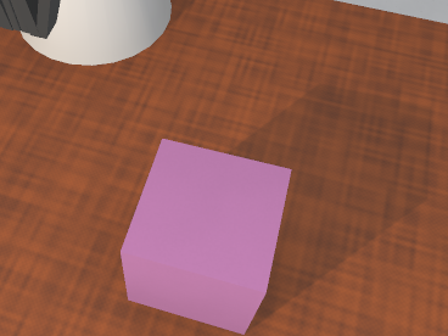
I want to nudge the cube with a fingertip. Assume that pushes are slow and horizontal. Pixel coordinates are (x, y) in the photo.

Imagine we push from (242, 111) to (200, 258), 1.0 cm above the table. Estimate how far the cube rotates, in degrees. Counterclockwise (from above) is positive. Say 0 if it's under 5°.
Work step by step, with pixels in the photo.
In the photo, it goes mostly down.
The center of mass is at (204, 239). Projected to the push's height, it's at (201, 252).
The push's line passes through the center of mass.
Pushing down, through the center of mass, slides it with almost no turn.
Answer: 0
